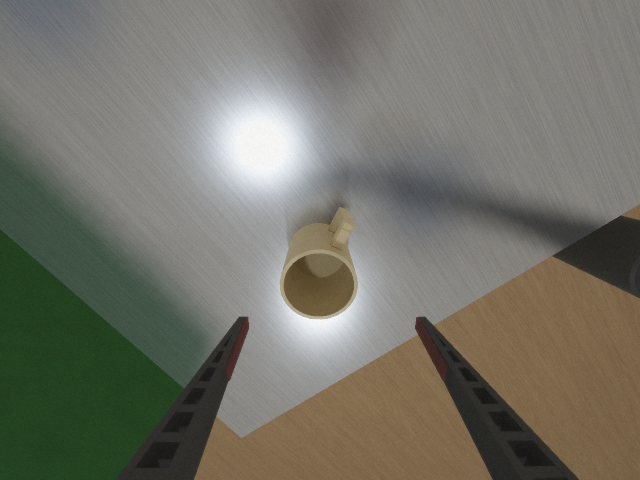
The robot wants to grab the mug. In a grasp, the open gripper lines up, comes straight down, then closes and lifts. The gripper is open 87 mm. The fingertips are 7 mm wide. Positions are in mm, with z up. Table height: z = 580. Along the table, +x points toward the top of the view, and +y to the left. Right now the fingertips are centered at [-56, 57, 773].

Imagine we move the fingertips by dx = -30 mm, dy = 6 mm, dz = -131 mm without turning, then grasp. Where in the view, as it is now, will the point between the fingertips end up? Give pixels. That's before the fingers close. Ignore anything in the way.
[318, 270]

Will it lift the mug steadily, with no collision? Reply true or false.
true

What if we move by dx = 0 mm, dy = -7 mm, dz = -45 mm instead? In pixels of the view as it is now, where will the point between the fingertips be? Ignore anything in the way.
[339, 282]

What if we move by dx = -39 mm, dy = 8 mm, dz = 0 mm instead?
[317, 382]
